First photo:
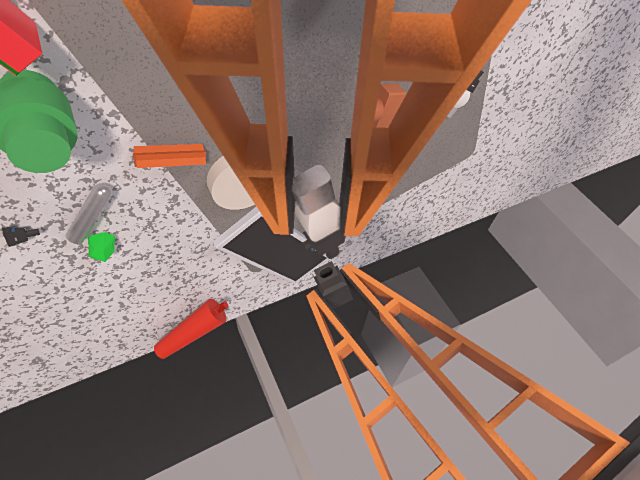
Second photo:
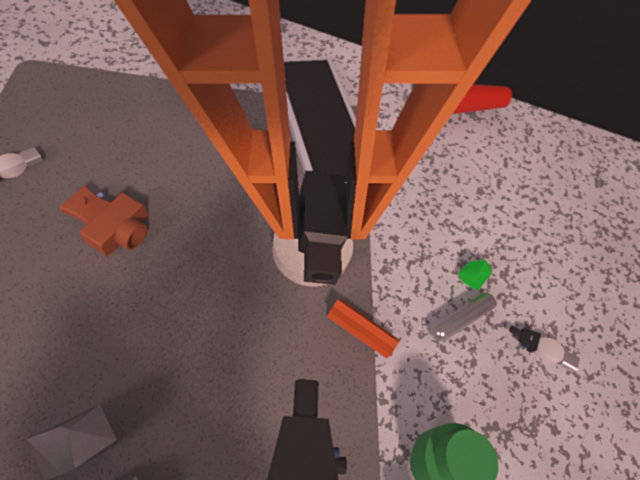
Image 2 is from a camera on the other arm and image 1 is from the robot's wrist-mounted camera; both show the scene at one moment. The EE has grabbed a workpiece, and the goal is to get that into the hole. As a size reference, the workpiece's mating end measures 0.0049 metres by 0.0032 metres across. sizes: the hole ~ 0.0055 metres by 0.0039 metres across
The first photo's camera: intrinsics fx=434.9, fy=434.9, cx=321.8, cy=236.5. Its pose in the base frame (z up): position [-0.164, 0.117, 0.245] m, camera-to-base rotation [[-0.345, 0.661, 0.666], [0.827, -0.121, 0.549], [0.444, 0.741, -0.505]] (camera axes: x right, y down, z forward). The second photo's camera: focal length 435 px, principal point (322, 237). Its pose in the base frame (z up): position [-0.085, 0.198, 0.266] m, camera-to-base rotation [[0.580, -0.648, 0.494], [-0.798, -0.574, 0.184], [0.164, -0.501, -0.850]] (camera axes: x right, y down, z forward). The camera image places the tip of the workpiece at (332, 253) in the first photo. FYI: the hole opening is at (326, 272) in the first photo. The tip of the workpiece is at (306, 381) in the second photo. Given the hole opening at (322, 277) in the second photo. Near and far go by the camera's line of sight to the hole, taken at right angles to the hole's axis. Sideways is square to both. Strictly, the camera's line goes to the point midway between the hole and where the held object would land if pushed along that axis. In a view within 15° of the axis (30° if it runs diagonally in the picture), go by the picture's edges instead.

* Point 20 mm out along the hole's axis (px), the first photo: (316, 252)
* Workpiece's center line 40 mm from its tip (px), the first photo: (312, 190)
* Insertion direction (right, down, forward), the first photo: [0.19, 0.43, 0.88]
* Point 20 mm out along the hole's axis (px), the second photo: (322, 356)
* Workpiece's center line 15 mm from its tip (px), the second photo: (302, 465)
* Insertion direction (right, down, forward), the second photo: [0.00, -0.84, 0.54]
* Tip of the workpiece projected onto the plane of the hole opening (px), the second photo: (308, 261)
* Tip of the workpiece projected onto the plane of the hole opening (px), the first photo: (344, 281)
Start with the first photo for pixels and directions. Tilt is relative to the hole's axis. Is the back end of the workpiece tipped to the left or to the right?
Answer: right
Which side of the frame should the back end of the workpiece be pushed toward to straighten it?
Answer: Left
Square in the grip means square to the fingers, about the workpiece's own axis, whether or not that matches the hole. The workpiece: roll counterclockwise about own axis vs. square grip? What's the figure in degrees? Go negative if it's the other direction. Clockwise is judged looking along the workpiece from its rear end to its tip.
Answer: +30
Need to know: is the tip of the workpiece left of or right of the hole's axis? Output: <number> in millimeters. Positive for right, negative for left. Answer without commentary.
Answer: +5.2
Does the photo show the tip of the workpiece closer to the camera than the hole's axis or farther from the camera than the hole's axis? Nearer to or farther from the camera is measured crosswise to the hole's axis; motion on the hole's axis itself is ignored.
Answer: Closer
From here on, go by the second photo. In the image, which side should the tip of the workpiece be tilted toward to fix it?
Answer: Left
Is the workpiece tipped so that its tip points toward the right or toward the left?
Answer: Its tip points toward the right.
